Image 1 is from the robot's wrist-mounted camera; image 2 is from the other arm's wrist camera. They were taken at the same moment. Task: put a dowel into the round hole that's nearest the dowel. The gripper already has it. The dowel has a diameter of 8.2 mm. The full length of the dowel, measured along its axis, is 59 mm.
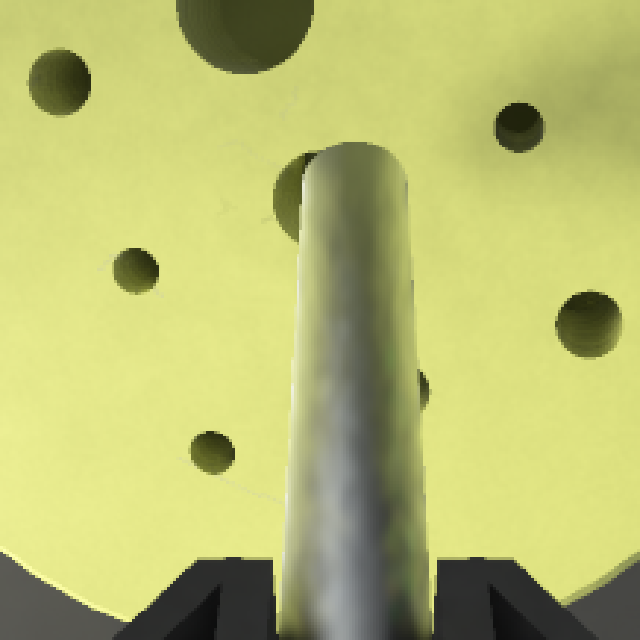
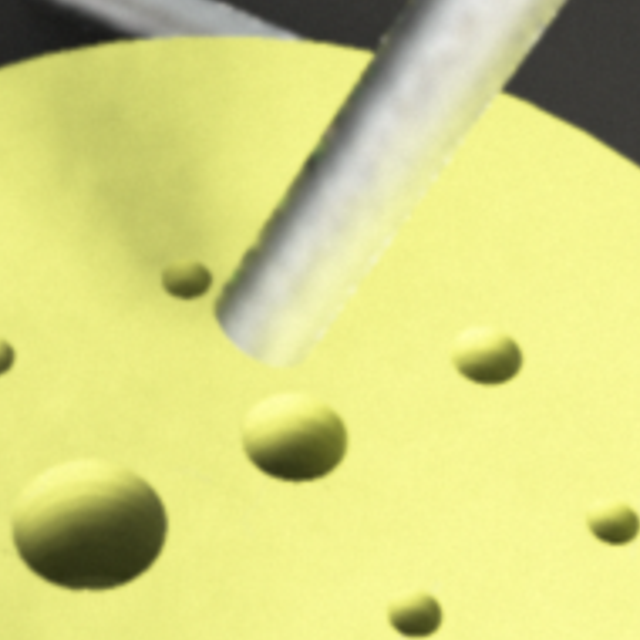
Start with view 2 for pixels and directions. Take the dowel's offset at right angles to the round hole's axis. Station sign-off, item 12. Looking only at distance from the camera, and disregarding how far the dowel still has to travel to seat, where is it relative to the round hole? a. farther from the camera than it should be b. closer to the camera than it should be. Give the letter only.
a
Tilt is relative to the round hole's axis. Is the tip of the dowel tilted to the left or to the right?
The tip is tilted to the left.
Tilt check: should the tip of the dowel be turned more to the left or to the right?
right
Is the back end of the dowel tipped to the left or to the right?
right
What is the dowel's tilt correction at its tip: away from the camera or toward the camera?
The tip needs 13° away from the camera.
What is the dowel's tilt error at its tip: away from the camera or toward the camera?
The tip is off by 13° toward the camera.
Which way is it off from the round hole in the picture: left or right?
Left
